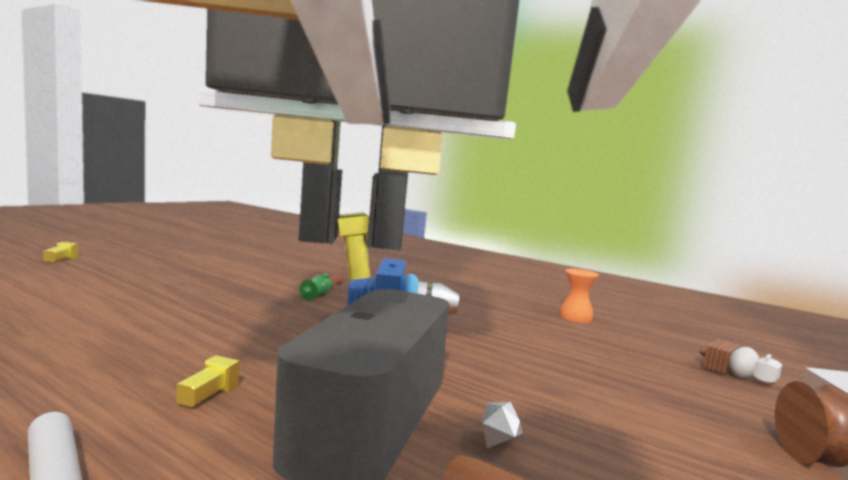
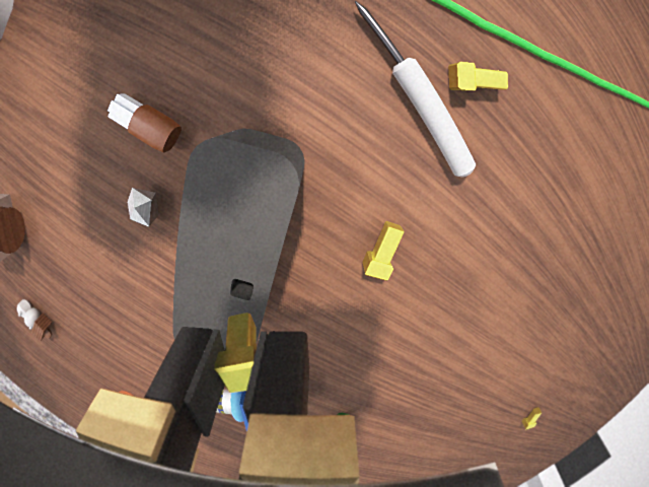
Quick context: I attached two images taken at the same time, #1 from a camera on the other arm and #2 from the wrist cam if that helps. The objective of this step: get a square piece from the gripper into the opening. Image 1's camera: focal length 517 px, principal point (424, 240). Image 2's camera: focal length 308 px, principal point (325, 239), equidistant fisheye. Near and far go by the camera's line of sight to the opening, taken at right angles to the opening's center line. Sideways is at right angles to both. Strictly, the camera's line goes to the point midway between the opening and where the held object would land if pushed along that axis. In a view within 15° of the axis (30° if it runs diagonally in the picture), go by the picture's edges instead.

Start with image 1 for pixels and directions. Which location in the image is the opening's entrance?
(362, 315)
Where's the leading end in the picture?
(359, 277)
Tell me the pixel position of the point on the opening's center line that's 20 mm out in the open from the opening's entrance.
(366, 267)
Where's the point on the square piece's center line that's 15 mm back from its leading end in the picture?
(355, 240)
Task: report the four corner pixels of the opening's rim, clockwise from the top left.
(348, 316), (356, 311), (376, 314), (368, 320)
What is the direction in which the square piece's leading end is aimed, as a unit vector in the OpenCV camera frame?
[0.09, 0.99, 0.15]
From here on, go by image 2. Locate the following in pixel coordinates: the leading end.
(242, 323)
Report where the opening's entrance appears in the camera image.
(241, 289)
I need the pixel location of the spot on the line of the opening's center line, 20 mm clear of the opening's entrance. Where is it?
(229, 322)
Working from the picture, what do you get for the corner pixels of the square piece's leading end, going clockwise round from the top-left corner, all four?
(226, 316), (249, 311), (257, 329), (234, 333)
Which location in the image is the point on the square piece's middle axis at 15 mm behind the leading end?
(241, 353)
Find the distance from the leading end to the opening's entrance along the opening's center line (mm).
15.0
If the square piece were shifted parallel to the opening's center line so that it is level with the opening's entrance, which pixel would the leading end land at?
(249, 298)
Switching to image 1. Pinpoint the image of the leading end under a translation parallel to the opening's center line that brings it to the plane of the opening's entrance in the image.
(356, 312)
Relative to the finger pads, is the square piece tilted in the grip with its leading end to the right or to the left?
right
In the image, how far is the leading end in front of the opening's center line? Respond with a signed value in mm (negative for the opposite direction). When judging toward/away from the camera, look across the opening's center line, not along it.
-4.3
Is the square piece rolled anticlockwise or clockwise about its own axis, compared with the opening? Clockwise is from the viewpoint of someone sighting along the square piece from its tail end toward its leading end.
anticlockwise
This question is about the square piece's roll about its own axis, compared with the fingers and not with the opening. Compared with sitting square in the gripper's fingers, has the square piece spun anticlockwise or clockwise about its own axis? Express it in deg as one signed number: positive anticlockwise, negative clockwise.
9
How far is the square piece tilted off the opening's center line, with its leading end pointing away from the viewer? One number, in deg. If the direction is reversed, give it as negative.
-2
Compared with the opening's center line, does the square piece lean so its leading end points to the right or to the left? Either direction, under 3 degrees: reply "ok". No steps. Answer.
right
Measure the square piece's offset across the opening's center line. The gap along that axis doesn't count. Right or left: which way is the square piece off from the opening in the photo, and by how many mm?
Left, 2.5 mm
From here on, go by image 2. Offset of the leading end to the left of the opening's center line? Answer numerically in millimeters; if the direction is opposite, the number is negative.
-4.2
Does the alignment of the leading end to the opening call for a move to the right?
no
